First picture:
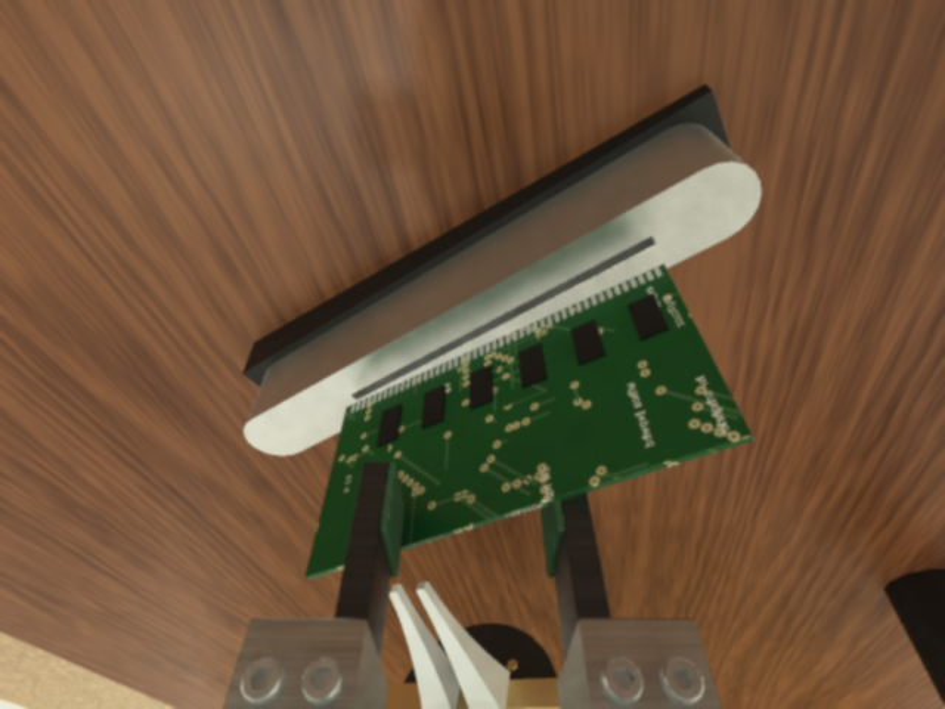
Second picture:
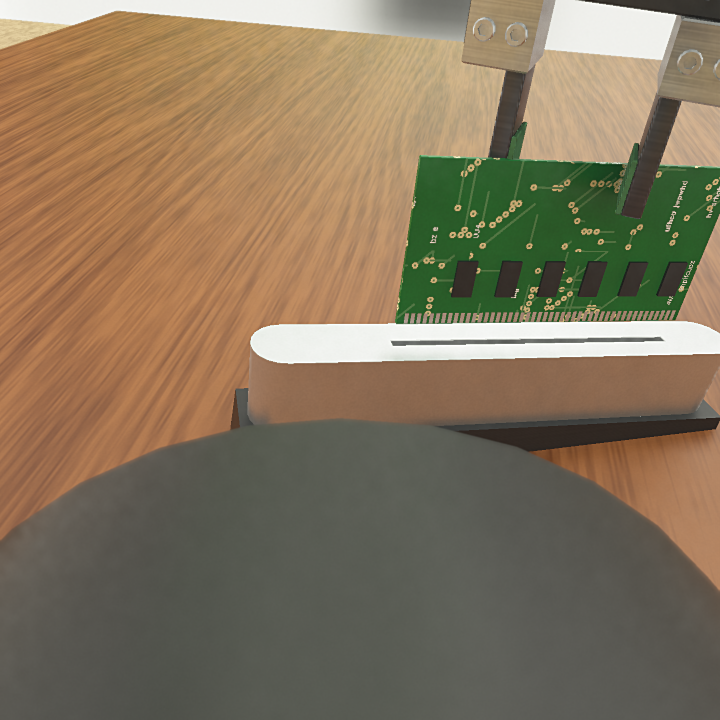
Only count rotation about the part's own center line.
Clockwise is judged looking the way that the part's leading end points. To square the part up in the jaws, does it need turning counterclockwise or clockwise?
clockwise
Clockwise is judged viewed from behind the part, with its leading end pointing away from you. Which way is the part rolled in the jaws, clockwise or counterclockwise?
counterclockwise
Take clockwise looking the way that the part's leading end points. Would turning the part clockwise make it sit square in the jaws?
yes
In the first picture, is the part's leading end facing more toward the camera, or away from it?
away
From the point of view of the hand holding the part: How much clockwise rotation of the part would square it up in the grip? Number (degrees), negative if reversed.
31
